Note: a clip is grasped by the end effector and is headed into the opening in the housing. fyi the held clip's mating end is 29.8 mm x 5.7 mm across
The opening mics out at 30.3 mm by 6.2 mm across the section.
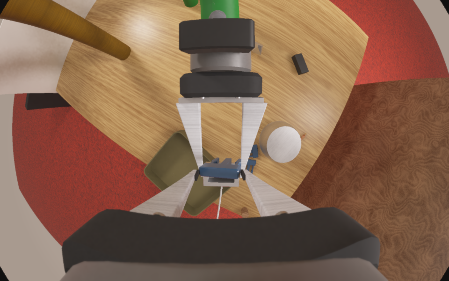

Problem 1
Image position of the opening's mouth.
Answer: (220, 180)
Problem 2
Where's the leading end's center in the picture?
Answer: (228, 160)
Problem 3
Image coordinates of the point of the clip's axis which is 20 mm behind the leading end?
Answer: (224, 165)
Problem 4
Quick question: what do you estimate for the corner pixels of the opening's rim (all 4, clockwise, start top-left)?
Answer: (207, 177), (234, 177), (234, 182), (207, 182)
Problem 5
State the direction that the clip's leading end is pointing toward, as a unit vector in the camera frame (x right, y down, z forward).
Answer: [0.23, -0.12, 0.96]
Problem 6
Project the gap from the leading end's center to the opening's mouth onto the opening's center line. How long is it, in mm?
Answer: Unclear at this size: probably 0 to 11 mm. A closer look would settle it.
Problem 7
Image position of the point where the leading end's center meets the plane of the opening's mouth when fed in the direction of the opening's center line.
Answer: (228, 159)
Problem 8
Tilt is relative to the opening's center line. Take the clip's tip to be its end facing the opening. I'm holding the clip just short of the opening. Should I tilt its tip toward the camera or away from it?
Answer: Toward the camera.
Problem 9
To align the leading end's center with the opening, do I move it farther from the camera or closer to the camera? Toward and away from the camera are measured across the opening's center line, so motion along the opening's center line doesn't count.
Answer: Farther
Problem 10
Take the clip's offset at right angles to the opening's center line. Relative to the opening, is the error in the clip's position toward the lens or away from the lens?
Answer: Toward the lens
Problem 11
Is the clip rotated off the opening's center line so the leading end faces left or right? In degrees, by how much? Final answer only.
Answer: 11.6° right
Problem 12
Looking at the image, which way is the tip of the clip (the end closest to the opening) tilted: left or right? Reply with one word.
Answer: right
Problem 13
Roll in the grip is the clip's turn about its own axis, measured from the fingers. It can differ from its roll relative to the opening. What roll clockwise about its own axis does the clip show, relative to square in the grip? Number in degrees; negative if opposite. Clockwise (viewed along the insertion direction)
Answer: -0.1
